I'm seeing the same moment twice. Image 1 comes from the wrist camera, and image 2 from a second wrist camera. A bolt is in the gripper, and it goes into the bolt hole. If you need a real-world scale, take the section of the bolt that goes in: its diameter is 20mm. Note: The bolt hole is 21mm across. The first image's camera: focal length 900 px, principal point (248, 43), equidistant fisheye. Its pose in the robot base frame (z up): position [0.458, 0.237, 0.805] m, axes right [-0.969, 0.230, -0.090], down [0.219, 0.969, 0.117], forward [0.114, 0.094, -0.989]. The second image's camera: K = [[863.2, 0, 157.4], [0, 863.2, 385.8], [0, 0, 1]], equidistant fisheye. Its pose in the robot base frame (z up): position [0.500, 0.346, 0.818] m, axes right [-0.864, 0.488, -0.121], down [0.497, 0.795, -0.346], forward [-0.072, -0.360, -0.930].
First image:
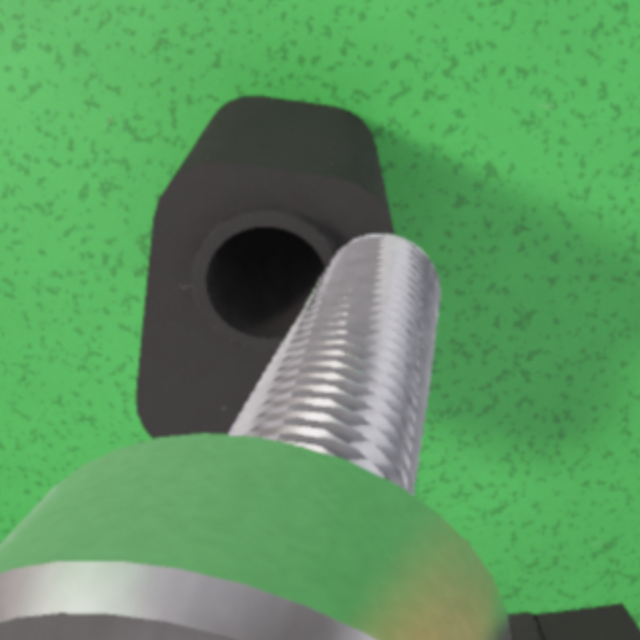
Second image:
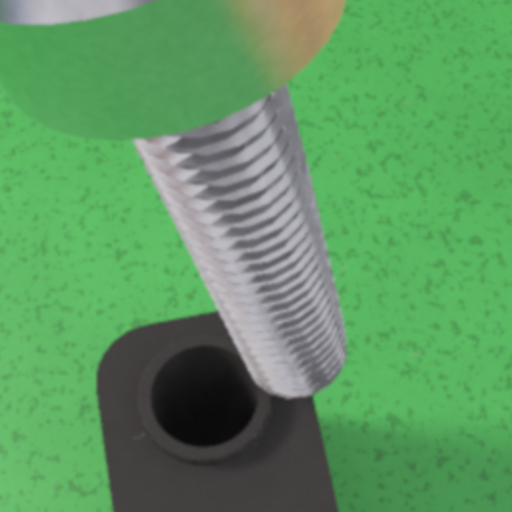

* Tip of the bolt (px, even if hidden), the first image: (381, 288)
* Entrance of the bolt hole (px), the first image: (266, 283)
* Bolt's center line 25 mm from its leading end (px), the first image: (364, 341)
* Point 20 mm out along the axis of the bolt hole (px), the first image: (257, 332)
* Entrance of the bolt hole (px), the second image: (204, 395)
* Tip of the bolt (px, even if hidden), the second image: (297, 352)
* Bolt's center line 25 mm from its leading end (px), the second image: (276, 292)
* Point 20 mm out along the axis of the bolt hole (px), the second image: (195, 356)
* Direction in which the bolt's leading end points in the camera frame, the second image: [0.28, 0.36, 0.89]
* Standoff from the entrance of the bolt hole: 0.0039 m
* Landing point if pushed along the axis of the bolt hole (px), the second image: (297, 359)
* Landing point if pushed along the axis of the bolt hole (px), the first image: (380, 279)

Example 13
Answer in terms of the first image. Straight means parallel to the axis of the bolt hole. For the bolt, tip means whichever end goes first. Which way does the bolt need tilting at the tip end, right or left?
Left

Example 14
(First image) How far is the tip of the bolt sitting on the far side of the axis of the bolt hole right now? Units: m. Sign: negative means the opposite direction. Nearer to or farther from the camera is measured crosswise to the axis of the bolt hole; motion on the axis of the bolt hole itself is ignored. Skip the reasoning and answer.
-0.0013

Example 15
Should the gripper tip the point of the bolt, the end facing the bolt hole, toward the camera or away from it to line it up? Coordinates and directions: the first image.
Toward the camera

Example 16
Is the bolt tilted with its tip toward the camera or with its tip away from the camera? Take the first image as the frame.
It's tilted 4° with its tip away from the camera.
